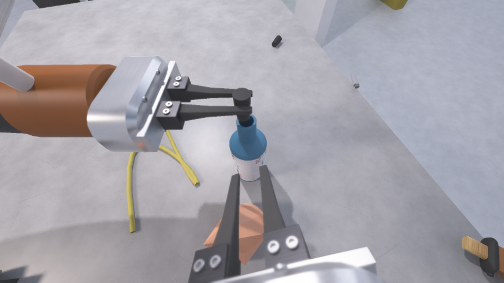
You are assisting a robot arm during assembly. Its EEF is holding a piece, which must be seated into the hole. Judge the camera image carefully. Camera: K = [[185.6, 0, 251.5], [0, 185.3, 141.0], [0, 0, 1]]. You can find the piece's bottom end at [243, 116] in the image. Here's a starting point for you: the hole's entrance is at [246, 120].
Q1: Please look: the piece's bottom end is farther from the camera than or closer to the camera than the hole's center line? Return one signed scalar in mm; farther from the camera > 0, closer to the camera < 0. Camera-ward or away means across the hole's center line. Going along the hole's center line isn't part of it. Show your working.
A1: Tip at [243, 116], hole at [246, 120]
Gap along the axis ≈ 8.8 mm
Pushed straight in, it lands at [243, 121]
Its miss has a component of 0.9 px closer to the camera
Scale that way ≈ 0.78 px/mm
Offset = 0.9 / 0.78 = 1.2 mm
Answer: -1.2

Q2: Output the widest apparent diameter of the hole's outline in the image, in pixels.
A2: 15 px

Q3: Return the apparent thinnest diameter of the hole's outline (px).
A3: 12 px

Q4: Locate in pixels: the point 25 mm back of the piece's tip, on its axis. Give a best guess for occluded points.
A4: [241, 97]

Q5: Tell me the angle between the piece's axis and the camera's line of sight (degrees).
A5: 42°

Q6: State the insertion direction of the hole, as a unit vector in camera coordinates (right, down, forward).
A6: [0.02, 0.51, 0.86]

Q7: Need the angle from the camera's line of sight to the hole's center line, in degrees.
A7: 37°

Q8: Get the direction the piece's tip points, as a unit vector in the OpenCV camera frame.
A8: [0.02, 0.56, 0.83]

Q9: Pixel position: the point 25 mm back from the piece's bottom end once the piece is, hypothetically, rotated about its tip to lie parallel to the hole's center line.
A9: [241, 98]
